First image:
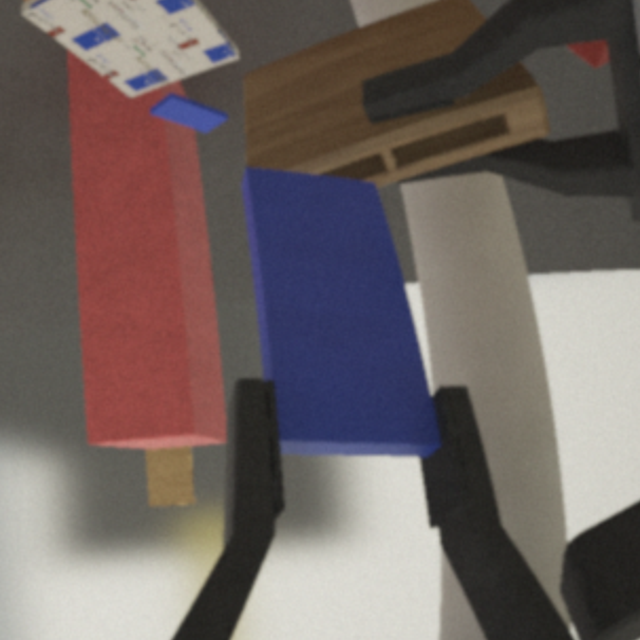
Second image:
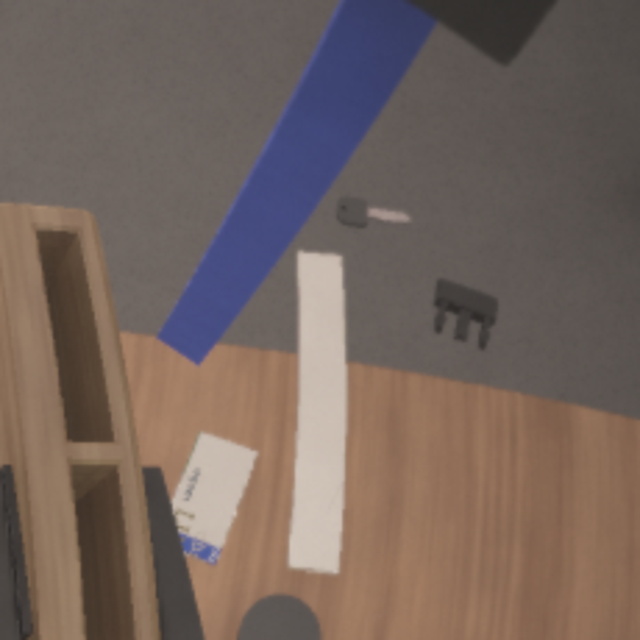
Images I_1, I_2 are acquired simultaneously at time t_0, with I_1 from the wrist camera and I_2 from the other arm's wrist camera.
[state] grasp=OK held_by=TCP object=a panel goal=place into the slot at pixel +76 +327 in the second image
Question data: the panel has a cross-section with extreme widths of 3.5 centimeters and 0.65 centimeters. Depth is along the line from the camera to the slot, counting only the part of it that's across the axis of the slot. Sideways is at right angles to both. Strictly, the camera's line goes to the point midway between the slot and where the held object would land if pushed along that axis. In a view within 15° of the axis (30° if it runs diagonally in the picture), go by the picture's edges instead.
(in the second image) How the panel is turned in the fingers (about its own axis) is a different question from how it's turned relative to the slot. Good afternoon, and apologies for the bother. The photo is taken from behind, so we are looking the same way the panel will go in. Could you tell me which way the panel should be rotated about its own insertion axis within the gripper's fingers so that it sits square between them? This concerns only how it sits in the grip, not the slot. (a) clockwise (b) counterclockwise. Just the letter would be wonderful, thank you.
b
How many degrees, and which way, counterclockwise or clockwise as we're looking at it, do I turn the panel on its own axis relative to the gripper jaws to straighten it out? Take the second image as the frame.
2 degrees counterclockwise
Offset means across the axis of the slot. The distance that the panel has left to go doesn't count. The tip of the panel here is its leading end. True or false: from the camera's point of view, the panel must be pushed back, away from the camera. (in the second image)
False
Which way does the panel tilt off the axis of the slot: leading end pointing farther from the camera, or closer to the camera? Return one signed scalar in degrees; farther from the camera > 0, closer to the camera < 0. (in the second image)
6
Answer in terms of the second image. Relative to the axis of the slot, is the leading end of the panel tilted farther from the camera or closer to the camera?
farther
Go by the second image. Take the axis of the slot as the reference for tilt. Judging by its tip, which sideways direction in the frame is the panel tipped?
Right
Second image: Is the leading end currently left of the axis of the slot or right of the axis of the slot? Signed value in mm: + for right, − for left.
11.4
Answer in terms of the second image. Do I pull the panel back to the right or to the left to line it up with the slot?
left
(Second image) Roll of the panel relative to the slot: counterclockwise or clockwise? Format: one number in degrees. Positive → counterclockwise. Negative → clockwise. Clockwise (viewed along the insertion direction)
-38
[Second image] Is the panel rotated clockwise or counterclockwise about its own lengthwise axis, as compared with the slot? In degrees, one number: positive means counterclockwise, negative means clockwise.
-38
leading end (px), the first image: [309, 182]
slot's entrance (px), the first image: [328, 182]
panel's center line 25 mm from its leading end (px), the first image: [325, 254]
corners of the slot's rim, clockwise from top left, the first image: [269, 193], [380, 153], [388, 172], [280, 210]
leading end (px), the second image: [228, 260]
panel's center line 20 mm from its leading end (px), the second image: [283, 172]
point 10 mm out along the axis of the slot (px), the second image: [99, 292]
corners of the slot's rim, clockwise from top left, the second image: [36, 226], [79, 230], [116, 441], [69, 439]
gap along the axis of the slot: 19.3 mm
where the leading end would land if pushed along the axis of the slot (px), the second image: [171, 327]
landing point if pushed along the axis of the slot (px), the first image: [303, 142]
